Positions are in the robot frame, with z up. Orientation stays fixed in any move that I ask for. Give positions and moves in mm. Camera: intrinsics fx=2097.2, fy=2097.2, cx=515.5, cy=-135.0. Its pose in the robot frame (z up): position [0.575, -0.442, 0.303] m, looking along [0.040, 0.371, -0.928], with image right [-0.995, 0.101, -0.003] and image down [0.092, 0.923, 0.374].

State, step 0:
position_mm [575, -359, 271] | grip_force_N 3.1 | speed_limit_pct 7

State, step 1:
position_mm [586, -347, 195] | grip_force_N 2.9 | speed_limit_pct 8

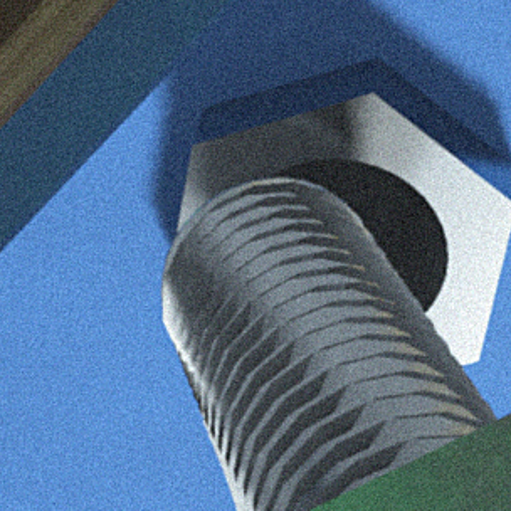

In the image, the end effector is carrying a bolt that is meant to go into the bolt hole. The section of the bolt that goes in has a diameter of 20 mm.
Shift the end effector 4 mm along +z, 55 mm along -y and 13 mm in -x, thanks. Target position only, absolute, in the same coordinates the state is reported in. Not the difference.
[573, -402, 199]
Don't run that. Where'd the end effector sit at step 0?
[575, -359, 271]
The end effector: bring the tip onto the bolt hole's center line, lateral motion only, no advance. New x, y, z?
[580, -344, 195]
